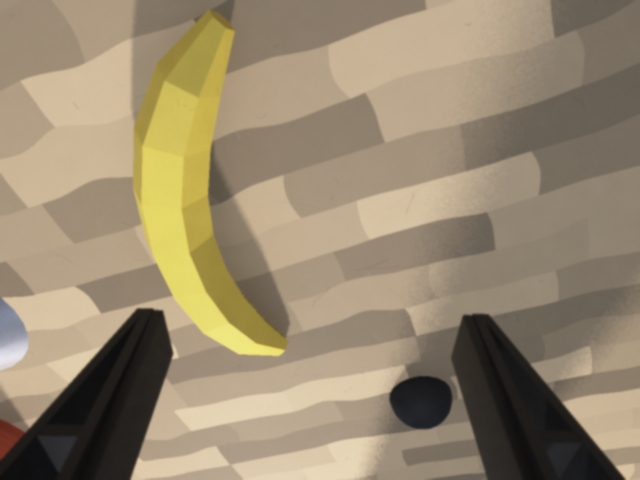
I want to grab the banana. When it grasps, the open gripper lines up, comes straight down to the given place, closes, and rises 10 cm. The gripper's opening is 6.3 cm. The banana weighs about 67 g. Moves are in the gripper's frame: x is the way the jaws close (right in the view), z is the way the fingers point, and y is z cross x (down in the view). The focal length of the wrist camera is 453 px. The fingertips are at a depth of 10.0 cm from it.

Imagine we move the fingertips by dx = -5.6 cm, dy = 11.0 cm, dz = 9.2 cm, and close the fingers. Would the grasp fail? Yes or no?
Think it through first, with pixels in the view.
Open fingertips: (146, 348) and (266, 350)
Their height above the table: 0.8 cm
Way in: a finger hits the banana at (266, 350).
Answer: Yes

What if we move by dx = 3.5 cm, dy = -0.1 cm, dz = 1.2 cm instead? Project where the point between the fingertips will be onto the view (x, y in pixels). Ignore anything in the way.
(460, 297)

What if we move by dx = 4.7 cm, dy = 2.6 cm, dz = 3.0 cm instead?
(466, 322)

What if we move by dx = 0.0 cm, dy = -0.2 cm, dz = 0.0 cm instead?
(313, 326)
